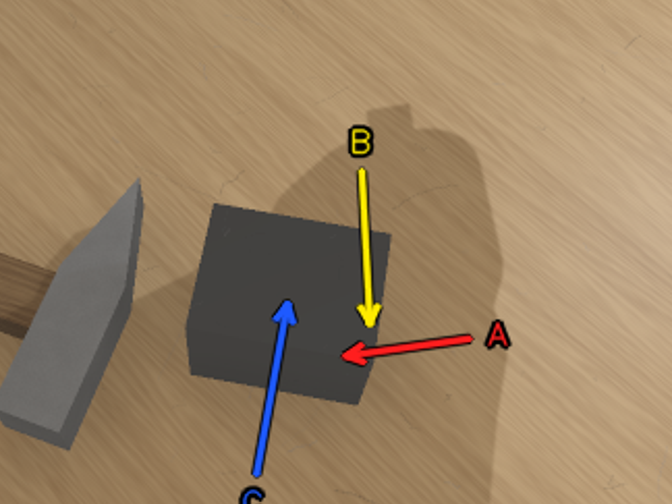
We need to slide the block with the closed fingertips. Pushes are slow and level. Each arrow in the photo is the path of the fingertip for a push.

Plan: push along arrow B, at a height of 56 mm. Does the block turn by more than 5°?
Yes
